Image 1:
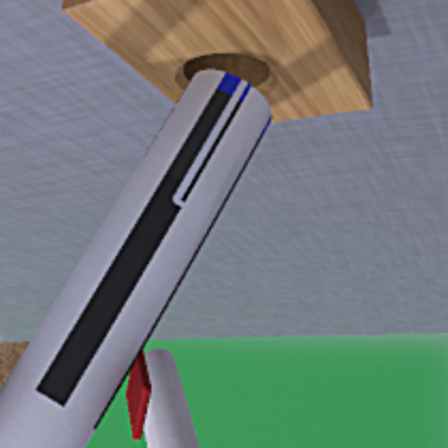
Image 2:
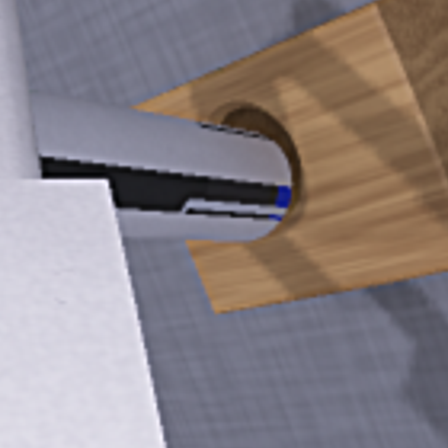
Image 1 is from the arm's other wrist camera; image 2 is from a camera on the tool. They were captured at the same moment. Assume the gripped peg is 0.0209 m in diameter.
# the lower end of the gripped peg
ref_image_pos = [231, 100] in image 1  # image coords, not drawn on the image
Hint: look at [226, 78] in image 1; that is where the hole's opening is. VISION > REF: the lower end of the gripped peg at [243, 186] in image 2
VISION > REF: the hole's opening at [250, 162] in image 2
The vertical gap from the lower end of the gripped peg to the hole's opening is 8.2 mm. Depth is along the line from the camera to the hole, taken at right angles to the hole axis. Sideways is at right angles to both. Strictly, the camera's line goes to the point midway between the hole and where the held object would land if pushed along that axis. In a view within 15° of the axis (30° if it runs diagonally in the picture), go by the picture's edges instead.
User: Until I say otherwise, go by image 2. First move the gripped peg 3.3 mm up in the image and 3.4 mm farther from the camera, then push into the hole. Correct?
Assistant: No. Tilt the gripped peg's tail end 17 degrees down in the image and 20 degrees farther from the camera, pivoting on its tip. Then make that move, and guide it straight in.
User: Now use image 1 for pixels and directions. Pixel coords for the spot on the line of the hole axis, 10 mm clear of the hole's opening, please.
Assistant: [227, 115]
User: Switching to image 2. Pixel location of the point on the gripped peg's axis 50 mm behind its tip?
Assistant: [80, 167]
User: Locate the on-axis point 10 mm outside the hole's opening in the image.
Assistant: [218, 180]
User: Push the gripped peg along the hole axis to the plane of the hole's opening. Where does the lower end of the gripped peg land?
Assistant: [269, 171]
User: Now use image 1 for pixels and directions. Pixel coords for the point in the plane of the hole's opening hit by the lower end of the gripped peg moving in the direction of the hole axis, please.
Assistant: [230, 69]
